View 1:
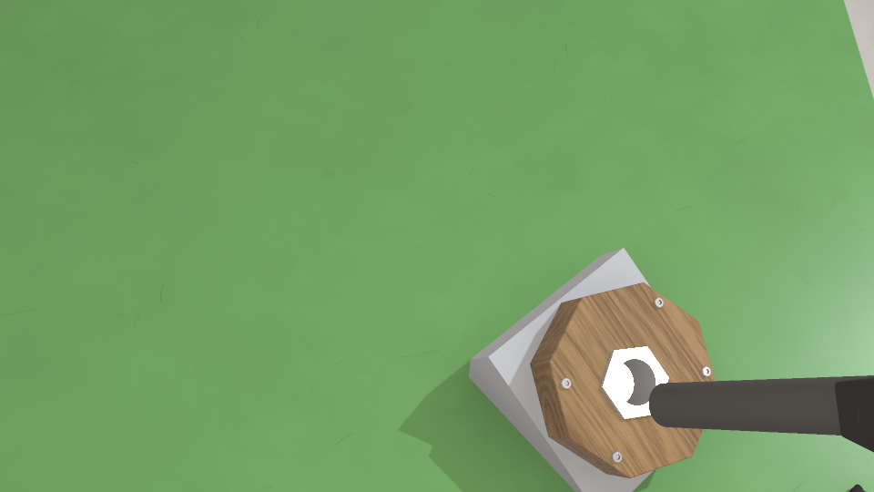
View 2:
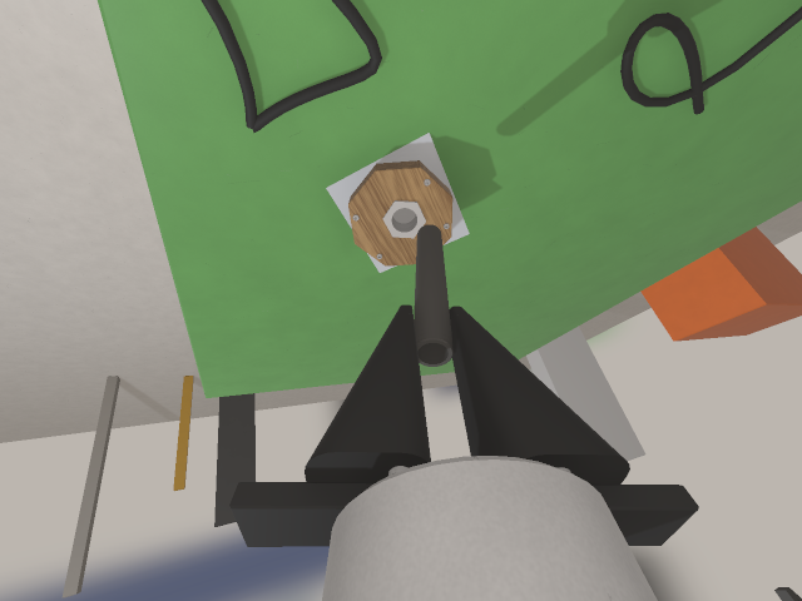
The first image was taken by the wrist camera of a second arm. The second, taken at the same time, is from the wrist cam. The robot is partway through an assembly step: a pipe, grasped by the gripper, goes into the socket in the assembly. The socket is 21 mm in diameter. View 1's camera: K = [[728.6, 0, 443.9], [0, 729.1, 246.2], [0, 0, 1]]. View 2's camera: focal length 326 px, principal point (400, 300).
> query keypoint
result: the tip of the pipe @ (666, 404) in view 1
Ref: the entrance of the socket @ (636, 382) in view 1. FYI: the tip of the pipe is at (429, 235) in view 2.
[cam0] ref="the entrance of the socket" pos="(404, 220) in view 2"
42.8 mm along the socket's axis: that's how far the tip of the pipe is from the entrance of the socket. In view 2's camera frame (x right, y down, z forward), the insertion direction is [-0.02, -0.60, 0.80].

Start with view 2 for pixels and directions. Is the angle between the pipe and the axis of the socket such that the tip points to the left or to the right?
Right

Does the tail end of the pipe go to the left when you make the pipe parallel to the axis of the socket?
No

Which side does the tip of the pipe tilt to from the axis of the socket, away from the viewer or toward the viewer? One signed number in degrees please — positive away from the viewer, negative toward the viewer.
1

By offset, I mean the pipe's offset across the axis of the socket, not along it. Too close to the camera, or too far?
Too close.

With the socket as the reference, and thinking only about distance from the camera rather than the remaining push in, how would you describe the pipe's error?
Closer to the camera than the target
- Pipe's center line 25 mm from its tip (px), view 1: (711, 405)
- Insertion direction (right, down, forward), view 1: [-0.31, 0.19, 0.93]
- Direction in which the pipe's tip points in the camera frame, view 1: [-0.38, 0.19, 0.90]
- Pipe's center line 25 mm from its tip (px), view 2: (429, 253)
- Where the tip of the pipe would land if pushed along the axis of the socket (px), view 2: (424, 212)
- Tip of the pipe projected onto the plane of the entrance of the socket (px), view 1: (609, 403)

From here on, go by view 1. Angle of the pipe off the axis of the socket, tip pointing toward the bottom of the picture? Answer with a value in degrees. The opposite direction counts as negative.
0

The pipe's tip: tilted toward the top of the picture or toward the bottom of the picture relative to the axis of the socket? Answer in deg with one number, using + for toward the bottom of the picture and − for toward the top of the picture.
0

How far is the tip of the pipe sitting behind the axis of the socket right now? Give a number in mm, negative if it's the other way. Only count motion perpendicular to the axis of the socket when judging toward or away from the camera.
-14.6

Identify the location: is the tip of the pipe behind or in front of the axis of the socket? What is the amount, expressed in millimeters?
14.6 mm in front
